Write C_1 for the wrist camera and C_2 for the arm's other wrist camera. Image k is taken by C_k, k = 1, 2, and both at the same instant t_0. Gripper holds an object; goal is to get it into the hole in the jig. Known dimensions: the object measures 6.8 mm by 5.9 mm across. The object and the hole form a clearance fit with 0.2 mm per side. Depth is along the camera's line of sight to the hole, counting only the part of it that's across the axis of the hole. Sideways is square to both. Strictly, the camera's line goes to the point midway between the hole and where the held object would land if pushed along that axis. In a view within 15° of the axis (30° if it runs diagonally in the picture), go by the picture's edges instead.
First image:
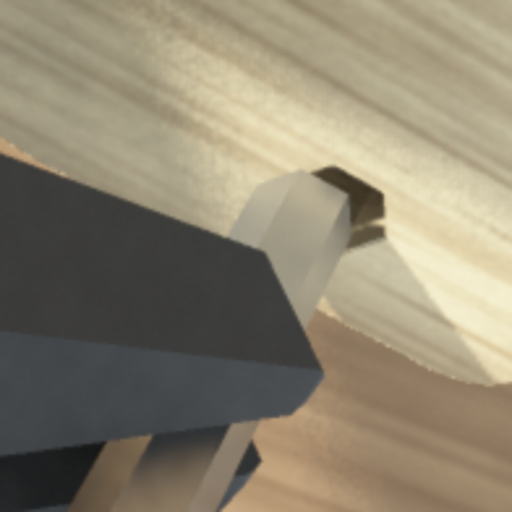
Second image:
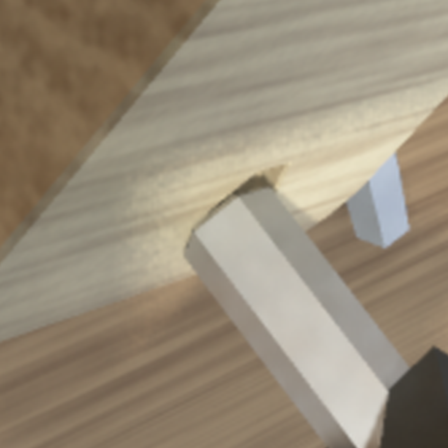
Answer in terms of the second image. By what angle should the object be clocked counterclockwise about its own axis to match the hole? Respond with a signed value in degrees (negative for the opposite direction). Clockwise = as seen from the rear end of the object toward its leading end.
-1
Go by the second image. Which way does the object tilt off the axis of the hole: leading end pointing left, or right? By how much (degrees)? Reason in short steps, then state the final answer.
Leading end at [222, 216]
10 mm back along its center line: [319, 343]
If it were straight, that would be at [321, 341]
The difference has a component of 3.1 px left
At about 16.62 px/mm, that's 3.1 / 16.62 = 0.2 mm
Its rear end leans asin(0.2 / 10) = 1° that way, so its leading end points right
So: Right, 1°
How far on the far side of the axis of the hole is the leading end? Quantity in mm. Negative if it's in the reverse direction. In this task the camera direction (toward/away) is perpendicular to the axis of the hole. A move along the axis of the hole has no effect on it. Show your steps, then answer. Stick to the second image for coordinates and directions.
The second image: leading end at [222, 216], hole at [243, 201]
The first image: leading end at [306, 207], hole at [336, 210]
Let g be the gap along the axis, d the offset away from the second image's camera, and s the offset to the right in the second image
s ≈ -1.6 mm
In the second image it looks -0.1 mm out along the axis: 0.97 g + 0.26 d = -0.1
In the first image it looks -1.8 mm across the axis (right is positive): 0.76 d + 0.65 s = -1.8
Solving: g = 0.2 mm, d = -1.0 mm
So: -1.0
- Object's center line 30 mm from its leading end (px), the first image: [152, 495]
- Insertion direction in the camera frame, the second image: [-0.62, -0.74, 0.25]
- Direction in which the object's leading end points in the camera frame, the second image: [-0.61, -0.76, 0.24]
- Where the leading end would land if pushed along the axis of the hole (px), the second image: [220, 213]
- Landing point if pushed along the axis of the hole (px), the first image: [307, 205]
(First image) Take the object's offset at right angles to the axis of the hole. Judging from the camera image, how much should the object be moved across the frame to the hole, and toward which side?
1.8 mm toward the right
